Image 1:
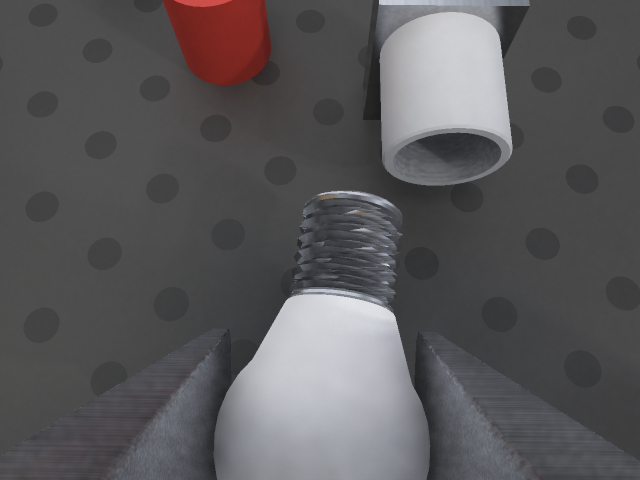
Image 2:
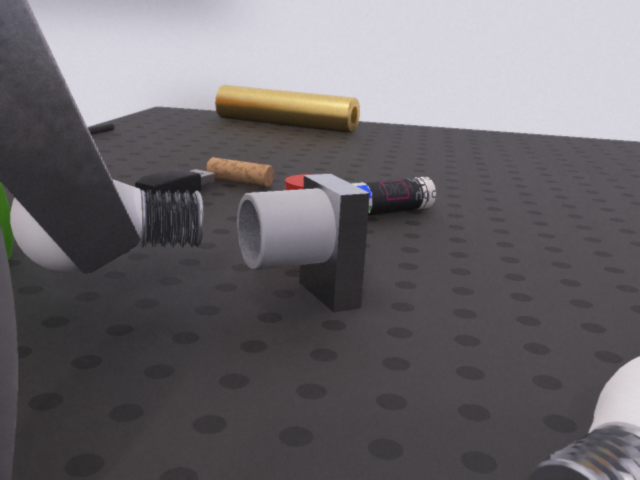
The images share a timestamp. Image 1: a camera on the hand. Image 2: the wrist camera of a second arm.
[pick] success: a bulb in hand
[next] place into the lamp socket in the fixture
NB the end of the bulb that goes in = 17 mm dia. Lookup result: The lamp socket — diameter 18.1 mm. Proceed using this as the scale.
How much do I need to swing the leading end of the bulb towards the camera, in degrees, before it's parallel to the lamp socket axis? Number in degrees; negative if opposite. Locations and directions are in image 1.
3.8

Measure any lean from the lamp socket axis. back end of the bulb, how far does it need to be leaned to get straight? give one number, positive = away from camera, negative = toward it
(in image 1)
+3.8°

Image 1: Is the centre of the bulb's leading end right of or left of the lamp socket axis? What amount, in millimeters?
Left, 15.7 mm

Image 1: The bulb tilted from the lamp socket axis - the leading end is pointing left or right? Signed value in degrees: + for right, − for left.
7.2

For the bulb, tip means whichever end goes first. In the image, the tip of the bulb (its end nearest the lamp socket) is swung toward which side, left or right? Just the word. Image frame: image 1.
right
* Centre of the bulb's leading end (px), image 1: (353, 211)
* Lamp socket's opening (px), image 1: (445, 159)
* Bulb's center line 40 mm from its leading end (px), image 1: (317, 472)
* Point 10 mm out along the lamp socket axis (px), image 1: (449, 214)
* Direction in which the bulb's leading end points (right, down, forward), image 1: [0.15, -0.92, 0.36]
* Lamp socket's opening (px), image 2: (249, 231)
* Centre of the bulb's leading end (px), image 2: (199, 219)
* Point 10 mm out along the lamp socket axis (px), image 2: (214, 234)
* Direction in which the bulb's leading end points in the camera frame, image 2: [0.95, -0.01, 0.31]
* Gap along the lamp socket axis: 9.8 mm
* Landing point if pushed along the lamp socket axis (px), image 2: (231, 216)
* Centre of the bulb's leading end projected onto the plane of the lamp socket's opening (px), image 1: (353, 158)

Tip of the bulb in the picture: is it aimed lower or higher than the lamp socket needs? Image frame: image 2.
lower

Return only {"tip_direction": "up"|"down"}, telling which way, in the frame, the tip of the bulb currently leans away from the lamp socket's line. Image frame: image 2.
{"tip_direction": "down"}
